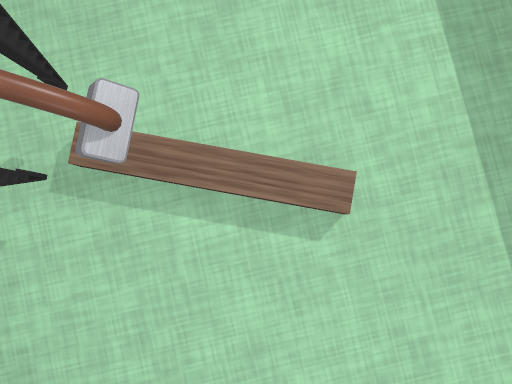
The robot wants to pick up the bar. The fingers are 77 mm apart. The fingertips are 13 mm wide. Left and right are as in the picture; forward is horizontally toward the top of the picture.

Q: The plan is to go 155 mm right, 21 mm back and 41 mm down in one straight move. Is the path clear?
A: Yes
